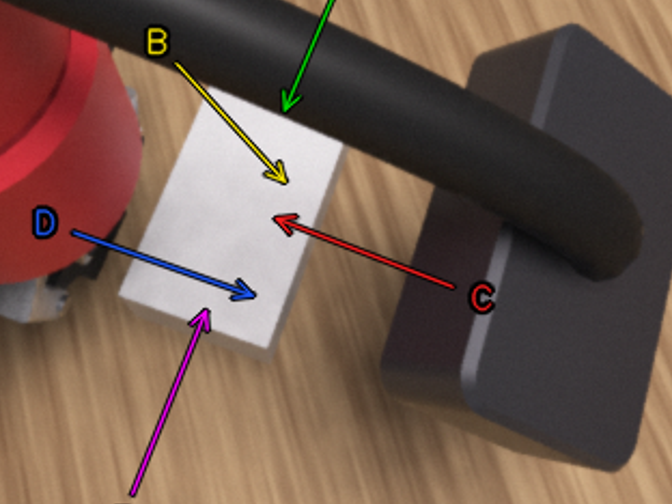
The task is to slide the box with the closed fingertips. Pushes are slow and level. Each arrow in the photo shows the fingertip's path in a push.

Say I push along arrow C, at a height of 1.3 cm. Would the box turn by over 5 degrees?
No
